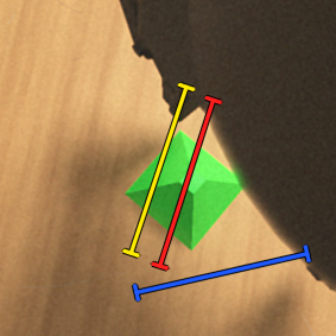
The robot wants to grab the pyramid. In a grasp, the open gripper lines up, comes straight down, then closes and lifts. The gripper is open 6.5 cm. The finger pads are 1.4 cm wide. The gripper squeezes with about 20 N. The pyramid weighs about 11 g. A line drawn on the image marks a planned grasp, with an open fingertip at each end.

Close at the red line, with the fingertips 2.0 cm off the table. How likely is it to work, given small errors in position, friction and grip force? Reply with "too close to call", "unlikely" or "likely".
unlikely
